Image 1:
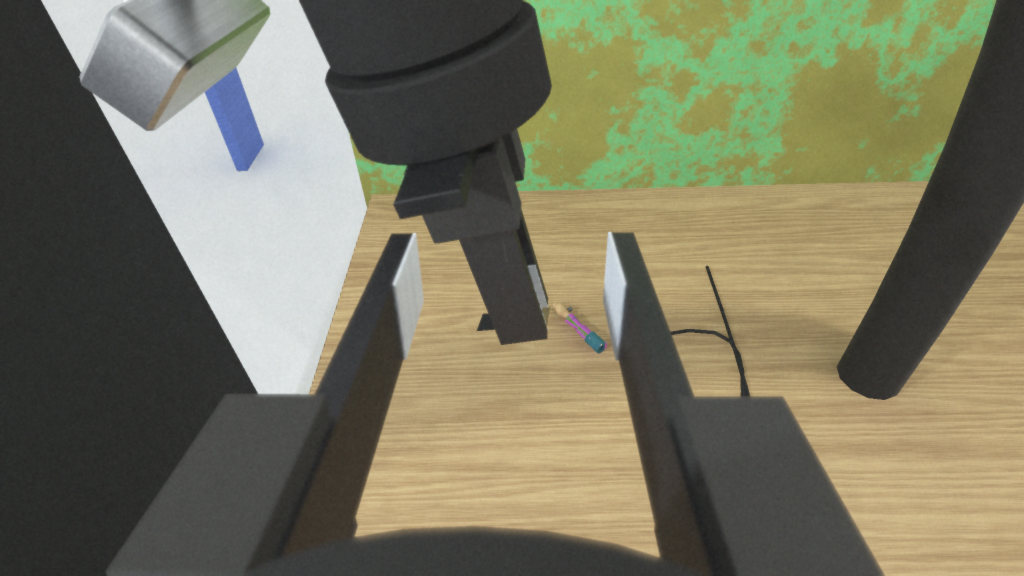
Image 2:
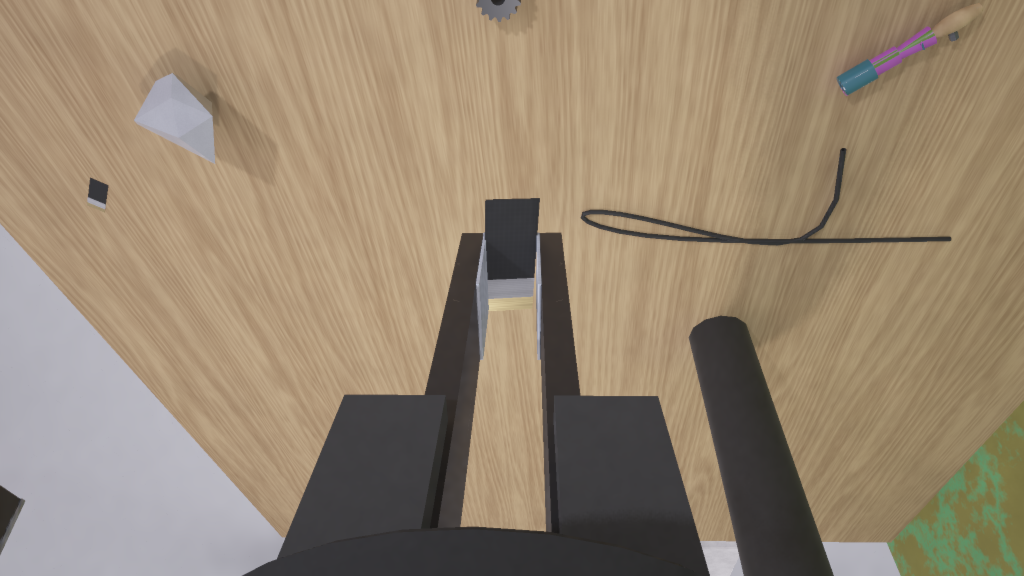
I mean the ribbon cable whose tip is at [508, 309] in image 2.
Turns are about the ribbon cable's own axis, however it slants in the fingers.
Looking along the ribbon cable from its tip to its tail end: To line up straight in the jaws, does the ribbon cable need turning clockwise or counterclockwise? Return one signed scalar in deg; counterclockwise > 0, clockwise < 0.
11

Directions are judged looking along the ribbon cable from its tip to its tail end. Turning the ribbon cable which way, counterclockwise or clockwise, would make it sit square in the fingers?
counterclockwise

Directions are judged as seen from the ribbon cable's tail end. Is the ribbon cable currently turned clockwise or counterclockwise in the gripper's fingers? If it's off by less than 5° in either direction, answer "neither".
counterclockwise

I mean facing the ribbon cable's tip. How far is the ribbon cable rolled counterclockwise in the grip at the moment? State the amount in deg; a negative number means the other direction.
-11
